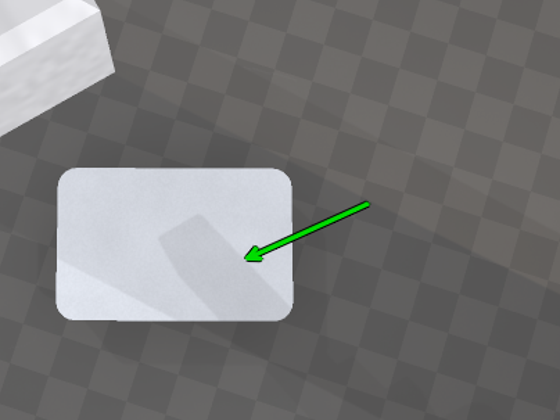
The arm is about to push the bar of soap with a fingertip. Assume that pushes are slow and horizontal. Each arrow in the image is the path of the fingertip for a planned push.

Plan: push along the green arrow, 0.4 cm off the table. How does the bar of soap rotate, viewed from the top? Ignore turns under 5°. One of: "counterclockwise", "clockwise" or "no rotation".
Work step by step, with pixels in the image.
The push goes from [367, 204] to [248, 258].
In the image, it goes mostly left.
The center of mass is at [173, 244].
The push's line passes below the center of mass.
Pushing left, below the center of mass, turns it clockwise.
Answer: clockwise
